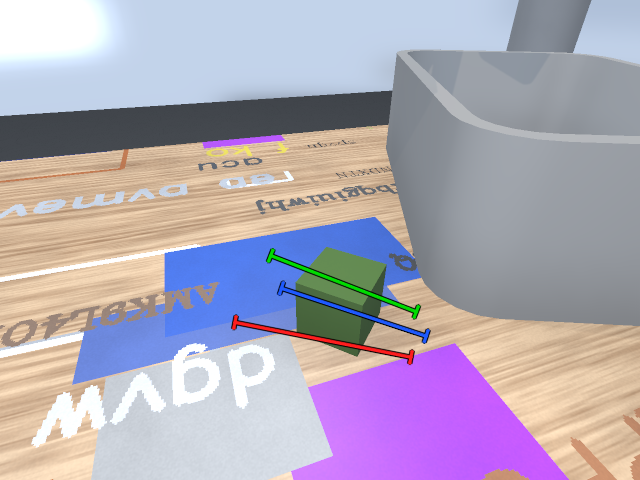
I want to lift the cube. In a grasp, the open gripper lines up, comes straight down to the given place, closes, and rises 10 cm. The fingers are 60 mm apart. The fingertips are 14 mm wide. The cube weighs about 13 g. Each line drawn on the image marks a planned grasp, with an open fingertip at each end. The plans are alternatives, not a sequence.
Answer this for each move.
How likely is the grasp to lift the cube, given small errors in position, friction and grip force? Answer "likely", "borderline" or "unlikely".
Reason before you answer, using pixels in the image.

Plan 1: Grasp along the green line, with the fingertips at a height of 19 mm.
Open fingertips: [270, 255] and [416, 311]
Way in: clear.
The fingers overlap it by 5 mm from their tips.
Width at the pads: 24 mm
Once gripped, the pads press on it head-on.
Weight: about 13 g
Center of mass: [341, 299], 1 mm horizontally from the middle of where it's gripped
The pads can hold that.
Answer: likely

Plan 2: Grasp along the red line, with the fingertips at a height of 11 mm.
Open fingertips: [234, 322] and [410, 357]
Way in: clear.
The fingers overlap it by 13 mm from their tips.
They only catch its edge, so the first finger pushes it aside.
Answer: unlikely
